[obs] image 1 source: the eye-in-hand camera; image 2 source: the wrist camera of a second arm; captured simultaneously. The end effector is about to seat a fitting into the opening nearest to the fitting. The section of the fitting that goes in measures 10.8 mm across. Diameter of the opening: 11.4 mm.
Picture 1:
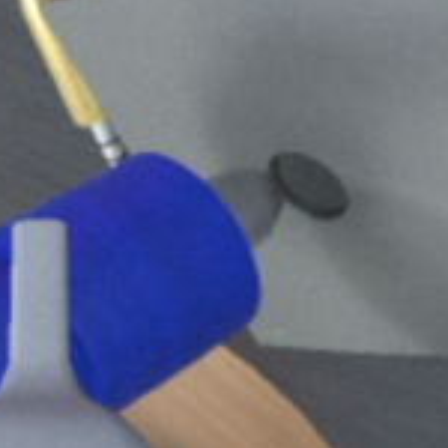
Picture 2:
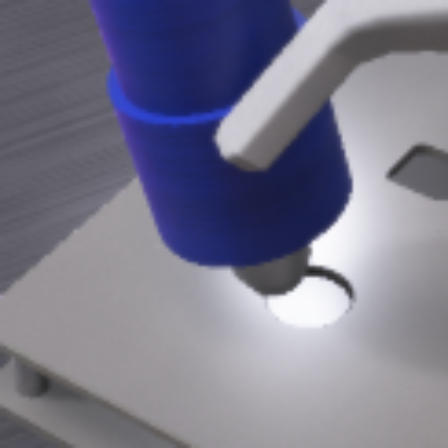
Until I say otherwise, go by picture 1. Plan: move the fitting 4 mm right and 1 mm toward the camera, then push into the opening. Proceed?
Not yet. Tilt the fitting's tail end 14 deg right and 2 deg away from the camera, pivoting on its tip. Then make that move, and push it straight in.
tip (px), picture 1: [262, 192]
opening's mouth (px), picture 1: [307, 186]
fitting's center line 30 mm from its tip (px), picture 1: [72, 311]
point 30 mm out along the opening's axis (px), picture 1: [165, 355]
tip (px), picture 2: [277, 278]
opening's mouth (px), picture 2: [308, 295]
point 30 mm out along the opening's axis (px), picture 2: [313, 120]
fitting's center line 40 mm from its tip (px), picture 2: [200, 32]
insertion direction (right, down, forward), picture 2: [0.07, 0.73, 0.68]
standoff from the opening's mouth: 4 mm
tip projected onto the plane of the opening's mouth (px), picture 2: [277, 300]
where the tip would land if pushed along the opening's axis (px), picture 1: [279, 172]
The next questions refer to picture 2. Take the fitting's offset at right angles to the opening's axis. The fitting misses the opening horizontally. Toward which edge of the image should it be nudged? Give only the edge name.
right
